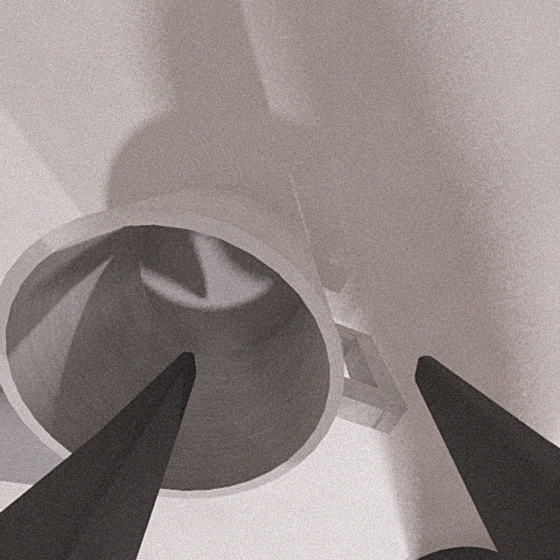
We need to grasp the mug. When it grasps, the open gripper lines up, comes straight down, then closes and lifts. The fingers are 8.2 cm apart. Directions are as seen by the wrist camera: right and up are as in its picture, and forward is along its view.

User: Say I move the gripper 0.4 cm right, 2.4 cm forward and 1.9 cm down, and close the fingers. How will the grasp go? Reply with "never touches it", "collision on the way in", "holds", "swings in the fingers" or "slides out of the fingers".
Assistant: collision on the way in

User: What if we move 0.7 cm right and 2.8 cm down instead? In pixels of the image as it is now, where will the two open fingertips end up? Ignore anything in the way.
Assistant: (213, 439) and (433, 443)

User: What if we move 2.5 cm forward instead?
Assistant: (210, 348) and (391, 351)

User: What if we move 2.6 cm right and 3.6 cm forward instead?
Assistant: (269, 343) and (436, 346)

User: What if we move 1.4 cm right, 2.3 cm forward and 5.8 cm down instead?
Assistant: (241, 480) and (425, 483)

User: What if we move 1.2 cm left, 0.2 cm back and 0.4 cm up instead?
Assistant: (161, 354) and (386, 358)

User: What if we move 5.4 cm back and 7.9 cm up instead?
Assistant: (116, 27) and (544, 34)

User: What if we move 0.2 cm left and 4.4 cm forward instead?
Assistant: (215, 340) and (373, 342)
